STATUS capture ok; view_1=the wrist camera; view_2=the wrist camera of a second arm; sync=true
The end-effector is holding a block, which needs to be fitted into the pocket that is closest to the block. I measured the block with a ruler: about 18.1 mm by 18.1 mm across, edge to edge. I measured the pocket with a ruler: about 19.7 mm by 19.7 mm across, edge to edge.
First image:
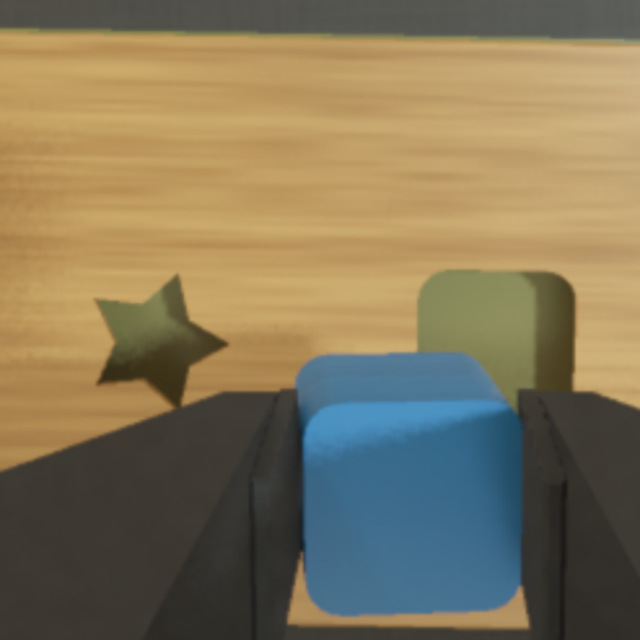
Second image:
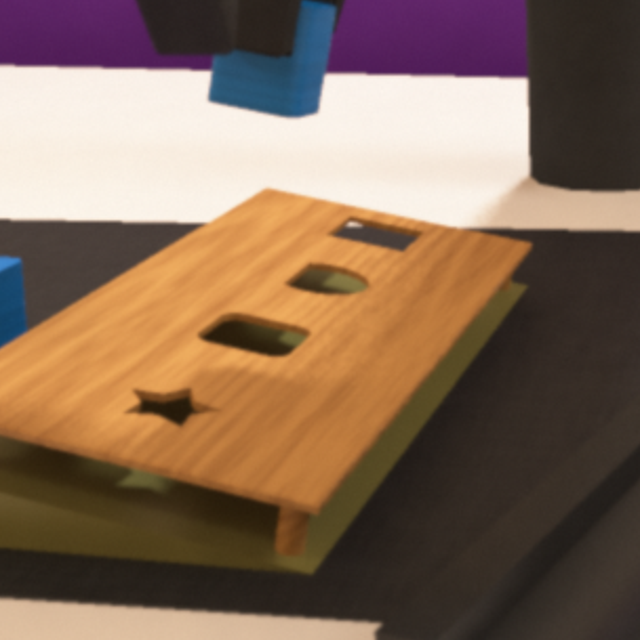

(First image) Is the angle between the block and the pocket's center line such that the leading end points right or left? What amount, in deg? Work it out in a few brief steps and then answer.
Leading end at (391, 446)
20 mm back along its center line: (413, 506)
If it were straight, that would be at (388, 505)
The difference has a component of 24.6 px right
At about 12.11 px/mm, that's 24.6 / 12.11 = 2.0 mm
Its back end leans asin(2.0 / 20) = 6° that way, so its leading end points left
Final answer: left, 6°
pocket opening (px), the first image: (495, 349)
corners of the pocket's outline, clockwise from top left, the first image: (418, 269), (578, 271), (572, 427), (415, 425)
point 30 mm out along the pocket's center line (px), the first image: (510, 400)
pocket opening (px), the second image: (255, 334)
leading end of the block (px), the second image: (263, 107)
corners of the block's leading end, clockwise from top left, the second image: (201, 101), (235, 94), (322, 112), (293, 120)
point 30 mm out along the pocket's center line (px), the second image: (272, 194)
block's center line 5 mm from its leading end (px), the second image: (267, 81)
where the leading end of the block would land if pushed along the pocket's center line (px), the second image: (233, 353)
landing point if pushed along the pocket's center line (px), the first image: (395, 350)
